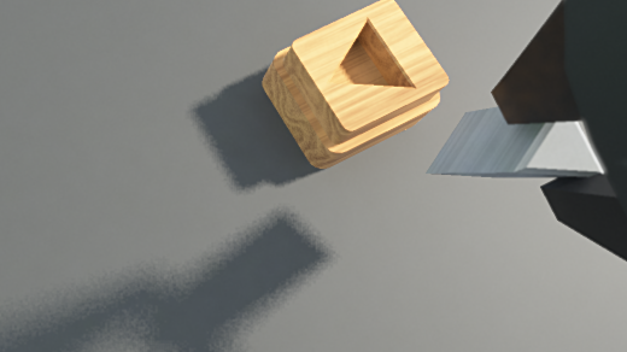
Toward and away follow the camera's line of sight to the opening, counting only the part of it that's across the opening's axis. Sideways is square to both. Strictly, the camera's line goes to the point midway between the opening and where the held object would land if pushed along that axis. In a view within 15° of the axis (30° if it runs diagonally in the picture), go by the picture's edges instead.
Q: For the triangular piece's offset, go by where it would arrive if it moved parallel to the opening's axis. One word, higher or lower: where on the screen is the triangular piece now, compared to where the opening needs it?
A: lower
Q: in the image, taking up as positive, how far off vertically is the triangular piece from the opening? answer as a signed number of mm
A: -27.7 mm
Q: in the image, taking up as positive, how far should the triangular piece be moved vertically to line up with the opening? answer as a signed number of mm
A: +27.7 mm
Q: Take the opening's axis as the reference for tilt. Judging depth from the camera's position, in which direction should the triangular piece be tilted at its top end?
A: Away from the camera's position
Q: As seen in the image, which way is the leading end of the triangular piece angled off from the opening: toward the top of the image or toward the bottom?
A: top
